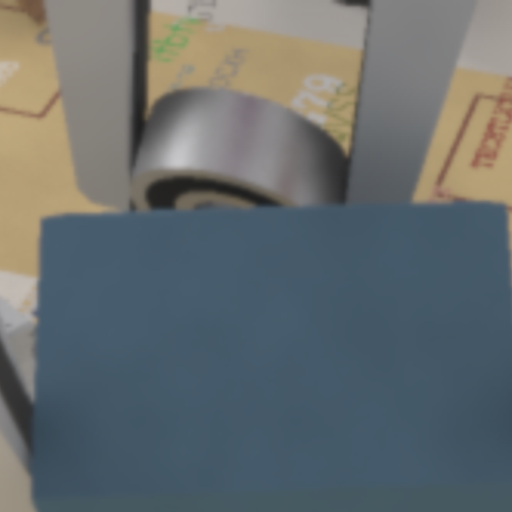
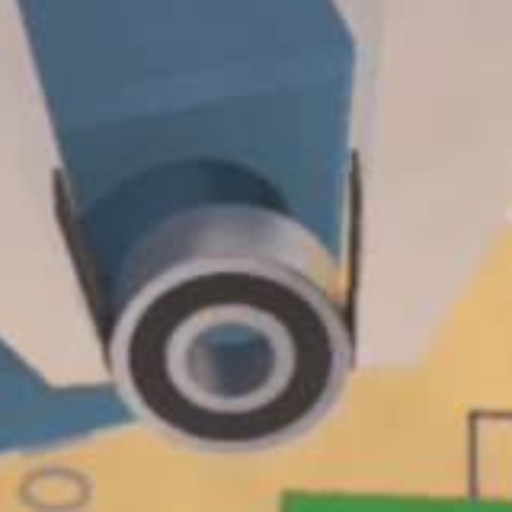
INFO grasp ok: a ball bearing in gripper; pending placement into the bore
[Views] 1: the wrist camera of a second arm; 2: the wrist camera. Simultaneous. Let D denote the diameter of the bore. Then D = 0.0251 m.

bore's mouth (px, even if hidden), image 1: (252, 320)
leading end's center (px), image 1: (231, 220)
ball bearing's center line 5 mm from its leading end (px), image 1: (242, 179)
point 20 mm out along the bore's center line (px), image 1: (249, 176)
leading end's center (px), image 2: (229, 307)
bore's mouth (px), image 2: (179, 254)
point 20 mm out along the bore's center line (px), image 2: (235, 388)
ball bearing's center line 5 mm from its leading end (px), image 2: (229, 334)
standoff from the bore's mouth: 11.6 mm
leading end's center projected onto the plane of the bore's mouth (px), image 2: (196, 231)
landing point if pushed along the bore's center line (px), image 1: (232, 306)

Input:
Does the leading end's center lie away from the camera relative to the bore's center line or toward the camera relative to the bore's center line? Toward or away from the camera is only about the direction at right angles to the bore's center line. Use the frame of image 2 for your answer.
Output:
toward

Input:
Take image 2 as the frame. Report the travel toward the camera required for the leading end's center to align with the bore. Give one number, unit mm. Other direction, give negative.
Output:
-2.2

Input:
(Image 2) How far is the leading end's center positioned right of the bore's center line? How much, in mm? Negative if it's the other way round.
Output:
2.7

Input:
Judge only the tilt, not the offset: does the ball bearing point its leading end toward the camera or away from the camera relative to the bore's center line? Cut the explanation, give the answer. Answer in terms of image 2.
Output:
away

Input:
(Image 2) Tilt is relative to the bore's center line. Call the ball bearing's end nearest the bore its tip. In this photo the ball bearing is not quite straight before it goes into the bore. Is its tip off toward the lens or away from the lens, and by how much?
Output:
Away from the lens, 18°

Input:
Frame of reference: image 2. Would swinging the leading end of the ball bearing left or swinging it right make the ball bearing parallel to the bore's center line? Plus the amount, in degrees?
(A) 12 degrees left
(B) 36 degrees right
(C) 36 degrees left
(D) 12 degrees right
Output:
A

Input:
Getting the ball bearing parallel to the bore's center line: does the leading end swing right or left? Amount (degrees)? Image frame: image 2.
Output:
12 degrees left
